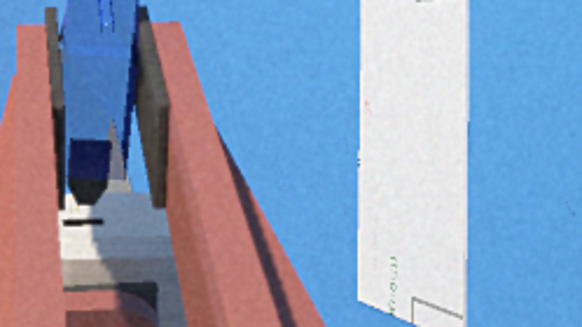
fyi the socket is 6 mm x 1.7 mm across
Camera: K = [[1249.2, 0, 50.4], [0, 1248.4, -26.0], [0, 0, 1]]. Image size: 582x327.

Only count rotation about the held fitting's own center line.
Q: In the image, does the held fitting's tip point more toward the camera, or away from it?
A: away
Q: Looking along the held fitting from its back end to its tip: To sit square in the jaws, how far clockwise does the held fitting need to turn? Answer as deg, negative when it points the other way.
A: -1.4
